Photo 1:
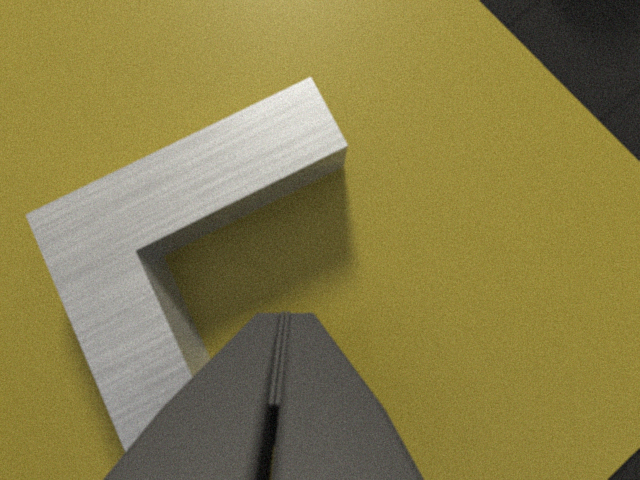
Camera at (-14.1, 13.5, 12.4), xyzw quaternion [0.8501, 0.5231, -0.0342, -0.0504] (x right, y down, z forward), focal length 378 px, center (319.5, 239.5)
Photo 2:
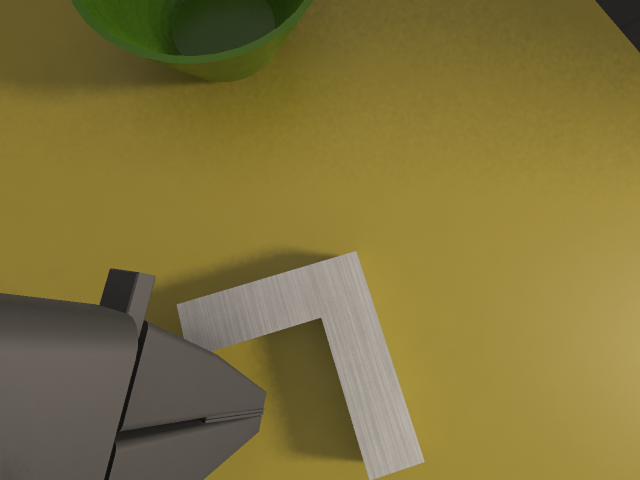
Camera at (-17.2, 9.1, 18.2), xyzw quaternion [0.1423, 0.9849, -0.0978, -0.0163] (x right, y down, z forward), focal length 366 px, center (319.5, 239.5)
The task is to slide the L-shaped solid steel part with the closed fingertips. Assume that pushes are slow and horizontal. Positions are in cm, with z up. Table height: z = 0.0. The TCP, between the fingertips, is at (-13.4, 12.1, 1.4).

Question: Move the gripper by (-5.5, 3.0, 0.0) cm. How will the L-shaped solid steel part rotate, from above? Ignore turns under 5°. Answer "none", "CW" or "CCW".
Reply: CCW

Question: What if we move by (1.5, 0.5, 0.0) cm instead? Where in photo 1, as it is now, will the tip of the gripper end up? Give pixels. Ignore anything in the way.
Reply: (325, 372)

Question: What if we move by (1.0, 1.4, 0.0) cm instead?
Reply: (347, 341)

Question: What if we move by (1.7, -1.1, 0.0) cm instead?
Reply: (277, 405)

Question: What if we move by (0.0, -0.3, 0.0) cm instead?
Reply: (277, 335)
